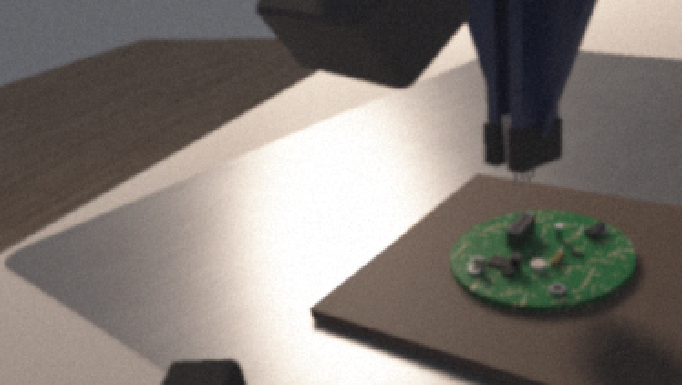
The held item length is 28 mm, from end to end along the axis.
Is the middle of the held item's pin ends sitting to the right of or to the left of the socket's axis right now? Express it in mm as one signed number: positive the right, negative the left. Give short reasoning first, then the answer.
Bottom at (525, 182), socket at (520, 222)
Gap along the axis ≈ 18.2 mm
Pushed straight in, it lands at (526, 223)
Its miss has a component of 5.9 px to the right
Scale that way ≈ 2.51 px/mm
Offset = 5.9 / 2.51 = 2.4 mm
Final answer: 2.4
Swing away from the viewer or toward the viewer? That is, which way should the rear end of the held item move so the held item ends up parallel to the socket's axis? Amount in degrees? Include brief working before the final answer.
If it were straight, the held item would be seen about 65° from end-on
It's seen about 66° from end-on
Its rear end leans 66 - 65 = 1° away from the viewer, so its bottom points toward the viewer
Final answer: 1° toward
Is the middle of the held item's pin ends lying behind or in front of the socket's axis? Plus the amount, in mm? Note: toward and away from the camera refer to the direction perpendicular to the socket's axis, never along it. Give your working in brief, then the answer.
Bottom at (525, 182), socket at (520, 222)
Gap along the axis ≈ 18.2 mm
Pushed straight in, it lands at (526, 223)
Its miss has a component of 1.4 px toward the viewer
Scale that way ≈ 1.18 px/mm
Offset = 1.4 / 1.18 = 1.2 mm
Final answer: 1.2 mm in front
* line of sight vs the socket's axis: 62°
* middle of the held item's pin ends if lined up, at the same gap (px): (519, 181)
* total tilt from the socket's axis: 3°
